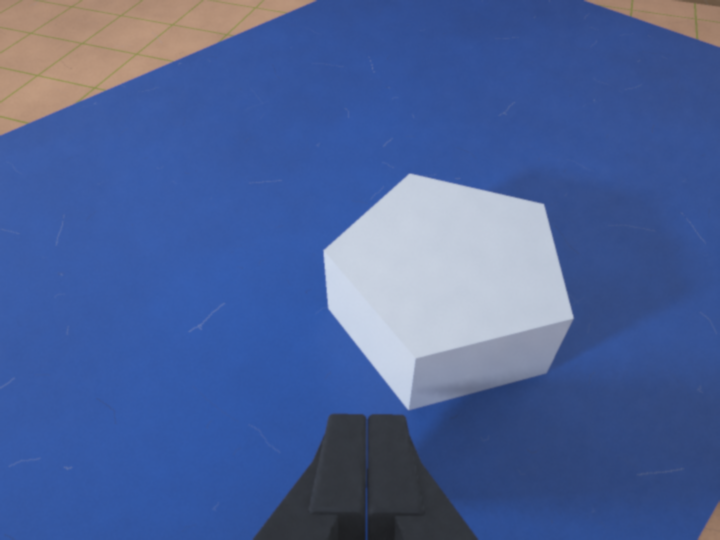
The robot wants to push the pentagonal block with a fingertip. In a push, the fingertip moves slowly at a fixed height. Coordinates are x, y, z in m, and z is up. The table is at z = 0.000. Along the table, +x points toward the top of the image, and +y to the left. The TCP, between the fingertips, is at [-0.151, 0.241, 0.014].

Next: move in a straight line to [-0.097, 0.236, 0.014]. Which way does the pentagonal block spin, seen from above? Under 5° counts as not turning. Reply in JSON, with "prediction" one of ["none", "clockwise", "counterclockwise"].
{"prediction": "clockwise"}
